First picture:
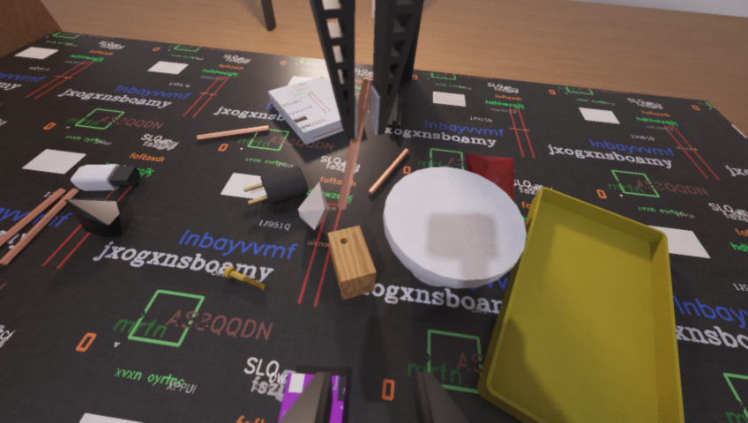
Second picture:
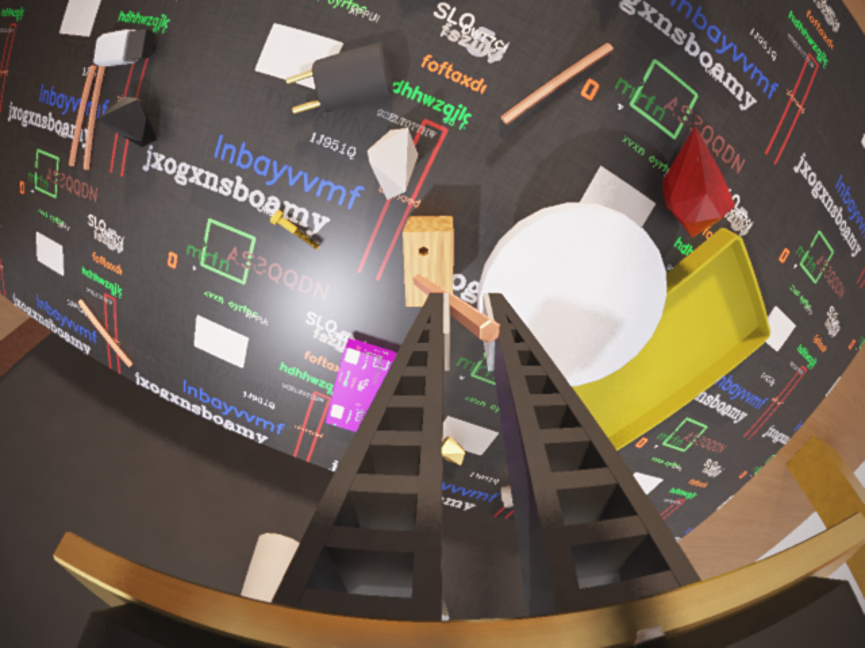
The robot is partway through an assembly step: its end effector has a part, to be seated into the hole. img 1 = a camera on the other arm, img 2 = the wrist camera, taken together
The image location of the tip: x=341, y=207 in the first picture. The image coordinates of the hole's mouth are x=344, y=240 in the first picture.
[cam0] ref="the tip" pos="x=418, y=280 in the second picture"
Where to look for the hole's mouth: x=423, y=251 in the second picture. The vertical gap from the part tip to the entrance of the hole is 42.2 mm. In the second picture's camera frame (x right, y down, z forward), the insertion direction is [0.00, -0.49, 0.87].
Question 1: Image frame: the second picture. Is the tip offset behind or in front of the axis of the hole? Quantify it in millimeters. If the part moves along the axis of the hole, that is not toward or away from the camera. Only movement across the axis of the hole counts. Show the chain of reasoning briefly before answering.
The second picture: tip at x=418, y=280, hole at x=423, y=251
The first picture: tip at x=341, y=207, hole at x=344, y=240
Let g be the gap along the axis, d the offset away from the second picture's camera, and s the offset to the right in the second picture
s ≈ -0.1 mm
In the second picture it looks 13.1 mm out along the axis: 0.33 g + 0.95 d = 13.1
In the first picture it looks 23.2 mm out along the axis: 0.53 g - 0.84 d + 0.02 s = 23.2
Solving: g = 42.3 mm, d = -0.9 mm
Answer: 0.9 mm in front
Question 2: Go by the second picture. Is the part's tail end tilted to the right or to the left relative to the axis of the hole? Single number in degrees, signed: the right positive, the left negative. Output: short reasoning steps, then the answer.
Tip at x=418, y=280
50 mm back along its center line: x=450, y=303
If it were straight, that would be at x=409, y=338
The difference has a component of 34.5 px to the right
At about 3.01 px/mm, that's 34.5 / 3.01 = 11.5 mm
Its tail end leans asin(11.5 / 50) = 13° that way, so its tip points to the left
Answer: 13
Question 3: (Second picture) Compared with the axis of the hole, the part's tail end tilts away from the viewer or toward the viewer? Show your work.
Tip at x=418, y=280
50 mm back along its center line: x=450, y=303
If it were straight, that would be at x=409, y=338
The difference has a component of 36.2 px toward the viewer
At about 2.63 px/mm, that's 36.2 / 2.63 = 13.8 mm
Its tail end leans asin(13.8 / 50) = 16° that way, so its tip points away from the viewer
Answer: toward
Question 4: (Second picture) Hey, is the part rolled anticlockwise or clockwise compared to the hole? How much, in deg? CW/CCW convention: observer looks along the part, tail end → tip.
Can't tell exactly from this view: probably between 7 deg clockwise and 24 deg anticlockwise. I'd look again from closer, or from another side.
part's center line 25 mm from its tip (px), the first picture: x=348, y=176
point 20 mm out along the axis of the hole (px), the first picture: x=343, y=226
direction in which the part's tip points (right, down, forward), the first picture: [-0.23, 0.81, 0.54]
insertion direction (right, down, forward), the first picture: [-0.05, 0.62, 0.79]
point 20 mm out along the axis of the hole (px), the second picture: x=421, y=264
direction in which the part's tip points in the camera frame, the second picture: [-0.27, -0.25, 0.93]
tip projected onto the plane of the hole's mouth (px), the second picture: x=423, y=250
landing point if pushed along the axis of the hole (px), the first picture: x=343, y=240
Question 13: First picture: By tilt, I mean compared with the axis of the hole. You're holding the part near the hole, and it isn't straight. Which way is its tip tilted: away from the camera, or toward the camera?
toward
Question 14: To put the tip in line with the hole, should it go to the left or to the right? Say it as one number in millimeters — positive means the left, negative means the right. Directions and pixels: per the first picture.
-0.1
